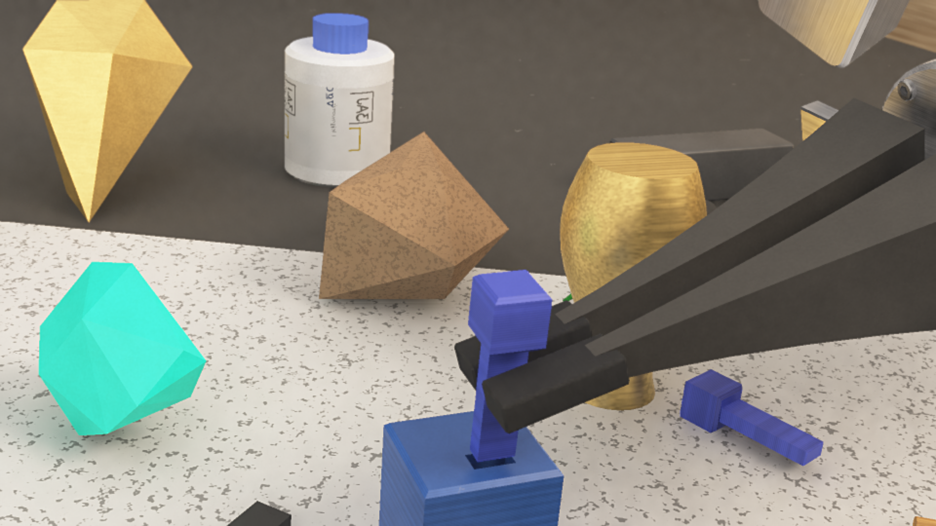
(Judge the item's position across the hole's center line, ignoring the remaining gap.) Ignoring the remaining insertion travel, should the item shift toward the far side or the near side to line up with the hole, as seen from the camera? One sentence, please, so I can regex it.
It should shift toward the far side.
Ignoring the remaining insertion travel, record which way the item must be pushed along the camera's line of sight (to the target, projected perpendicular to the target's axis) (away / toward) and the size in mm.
Away, 1.6 mm
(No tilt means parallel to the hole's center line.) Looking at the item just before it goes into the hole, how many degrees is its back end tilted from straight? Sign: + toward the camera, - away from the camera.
+2°
